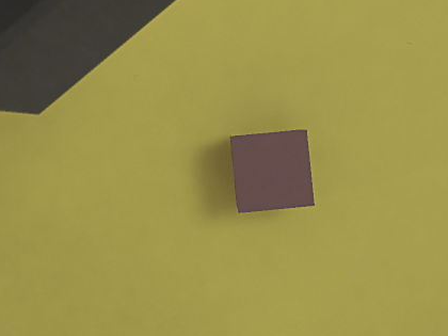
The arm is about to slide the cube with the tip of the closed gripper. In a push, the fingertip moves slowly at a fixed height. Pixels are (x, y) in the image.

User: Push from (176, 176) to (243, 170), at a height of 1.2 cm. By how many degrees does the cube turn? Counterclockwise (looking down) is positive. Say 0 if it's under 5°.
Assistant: 0
